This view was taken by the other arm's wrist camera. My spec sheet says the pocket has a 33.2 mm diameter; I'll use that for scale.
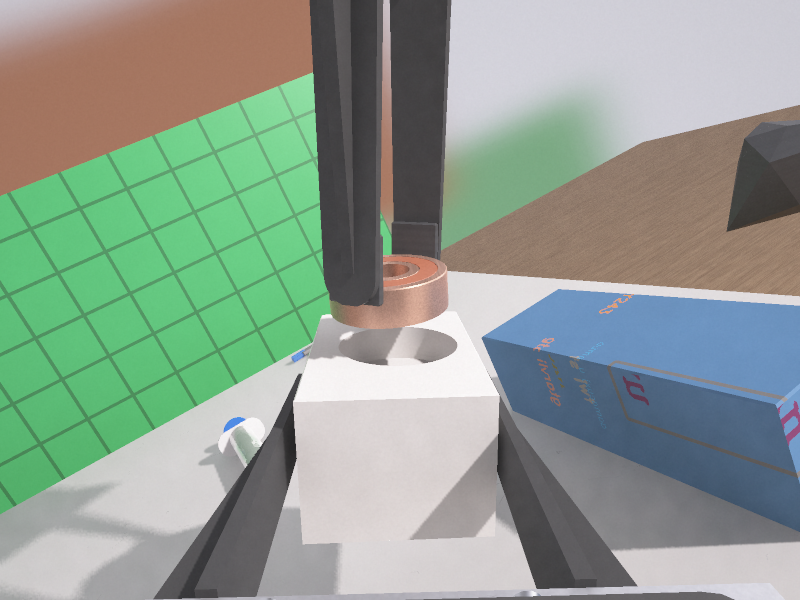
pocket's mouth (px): (398, 344)
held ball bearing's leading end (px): (389, 305)
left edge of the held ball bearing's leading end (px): (331, 309)
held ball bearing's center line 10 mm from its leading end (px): (386, 271)
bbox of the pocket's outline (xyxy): [338, 326, 457, 365]
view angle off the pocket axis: 71°
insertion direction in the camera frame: [0.01, 0.97, 0.25]
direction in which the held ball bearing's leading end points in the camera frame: [0.07, 0.94, 0.34]
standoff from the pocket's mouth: 10.9 mm
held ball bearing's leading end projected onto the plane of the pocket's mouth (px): (390, 343)
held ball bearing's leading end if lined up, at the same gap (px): (397, 306)
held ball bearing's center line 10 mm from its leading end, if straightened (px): (388, 270)

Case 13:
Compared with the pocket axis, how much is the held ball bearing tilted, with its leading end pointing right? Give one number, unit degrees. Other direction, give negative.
+3

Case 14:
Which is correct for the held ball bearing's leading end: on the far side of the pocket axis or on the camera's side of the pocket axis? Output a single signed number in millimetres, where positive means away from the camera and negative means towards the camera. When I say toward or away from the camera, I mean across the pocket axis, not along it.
+1.3

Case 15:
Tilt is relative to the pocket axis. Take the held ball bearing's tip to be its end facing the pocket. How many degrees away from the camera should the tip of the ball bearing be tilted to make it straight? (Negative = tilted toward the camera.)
-5°

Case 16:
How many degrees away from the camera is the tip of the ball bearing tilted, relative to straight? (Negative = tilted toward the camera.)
5°
